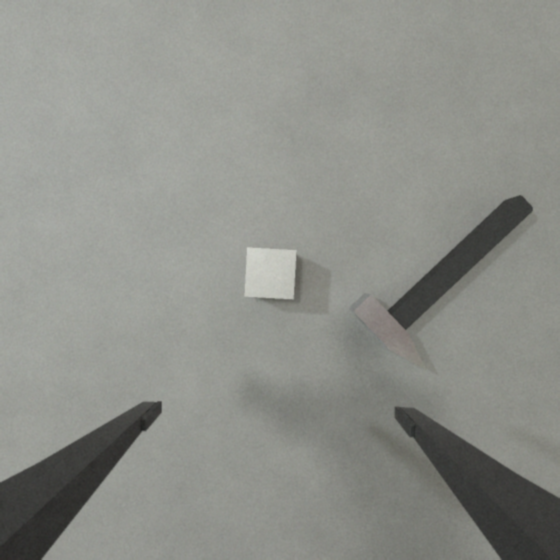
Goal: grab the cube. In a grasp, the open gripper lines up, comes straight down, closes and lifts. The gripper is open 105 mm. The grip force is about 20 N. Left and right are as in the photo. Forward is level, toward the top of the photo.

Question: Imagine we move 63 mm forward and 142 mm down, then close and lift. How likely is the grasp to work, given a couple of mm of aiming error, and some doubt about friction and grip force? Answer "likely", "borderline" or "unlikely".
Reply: likely

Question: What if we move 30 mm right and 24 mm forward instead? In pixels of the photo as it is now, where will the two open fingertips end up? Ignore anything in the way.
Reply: (229, 353) and (462, 358)

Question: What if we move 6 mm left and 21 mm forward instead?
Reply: (149, 361) and (382, 366)

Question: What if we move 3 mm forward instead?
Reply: (162, 400) and (394, 405)

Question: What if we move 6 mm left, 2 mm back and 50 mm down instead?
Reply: (184, 374) and (355, 378)

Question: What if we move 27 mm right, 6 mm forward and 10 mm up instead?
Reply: (217, 403) and (466, 408)

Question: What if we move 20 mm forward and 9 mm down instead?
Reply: (169, 357) and (388, 362)

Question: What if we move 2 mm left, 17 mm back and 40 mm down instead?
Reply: (185, 405) and (366, 409)
